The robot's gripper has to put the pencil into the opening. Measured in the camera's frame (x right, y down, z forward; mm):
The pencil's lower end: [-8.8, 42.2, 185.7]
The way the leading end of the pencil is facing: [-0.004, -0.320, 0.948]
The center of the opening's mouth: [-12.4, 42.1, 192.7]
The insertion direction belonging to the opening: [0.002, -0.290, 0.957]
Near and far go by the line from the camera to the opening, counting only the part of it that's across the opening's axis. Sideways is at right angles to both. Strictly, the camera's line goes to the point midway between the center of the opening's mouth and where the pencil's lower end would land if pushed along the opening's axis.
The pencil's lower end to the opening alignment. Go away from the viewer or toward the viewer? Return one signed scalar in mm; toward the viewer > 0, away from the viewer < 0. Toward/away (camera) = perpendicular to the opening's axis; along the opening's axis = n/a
-2

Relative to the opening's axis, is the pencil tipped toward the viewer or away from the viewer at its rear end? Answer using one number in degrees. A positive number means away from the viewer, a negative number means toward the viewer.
2

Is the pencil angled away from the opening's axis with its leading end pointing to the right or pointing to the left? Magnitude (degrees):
left, 1°
